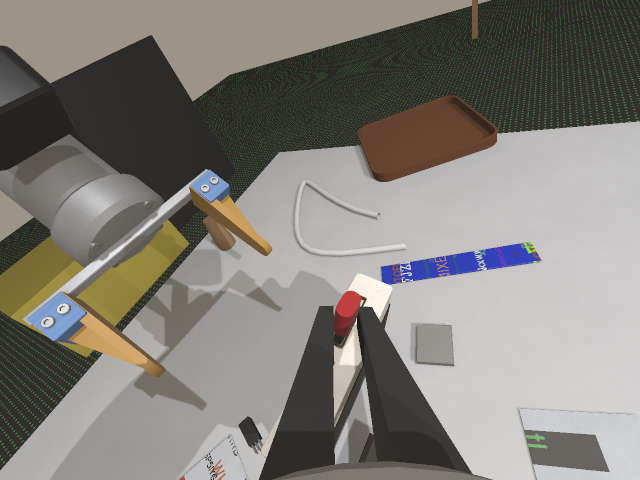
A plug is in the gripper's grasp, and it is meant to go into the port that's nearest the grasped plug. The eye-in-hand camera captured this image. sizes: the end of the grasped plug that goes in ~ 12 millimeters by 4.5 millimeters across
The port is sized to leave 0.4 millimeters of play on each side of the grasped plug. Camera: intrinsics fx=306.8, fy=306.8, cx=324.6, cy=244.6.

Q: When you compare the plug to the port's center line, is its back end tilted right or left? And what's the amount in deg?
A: 6° right
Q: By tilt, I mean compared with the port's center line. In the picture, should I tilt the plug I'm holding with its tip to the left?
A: No
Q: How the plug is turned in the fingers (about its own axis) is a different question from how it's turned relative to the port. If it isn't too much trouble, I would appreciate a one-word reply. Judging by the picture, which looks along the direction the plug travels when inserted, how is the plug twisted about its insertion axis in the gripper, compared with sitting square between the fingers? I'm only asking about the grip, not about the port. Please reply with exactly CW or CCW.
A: CW
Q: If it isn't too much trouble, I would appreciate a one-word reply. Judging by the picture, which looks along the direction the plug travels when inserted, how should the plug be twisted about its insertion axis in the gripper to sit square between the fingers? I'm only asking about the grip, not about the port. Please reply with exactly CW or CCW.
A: CCW
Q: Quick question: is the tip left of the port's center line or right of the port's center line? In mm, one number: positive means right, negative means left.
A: 0.0
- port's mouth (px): [342, 336]
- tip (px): [342, 333]
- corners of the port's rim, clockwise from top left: [343, 324], [351, 328], [341, 349], [332, 344]
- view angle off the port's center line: 21°
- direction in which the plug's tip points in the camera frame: [-0.04, 0.62, 0.78]
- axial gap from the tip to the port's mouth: 4.4 mm
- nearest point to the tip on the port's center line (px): [342, 333]
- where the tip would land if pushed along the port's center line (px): [342, 336]
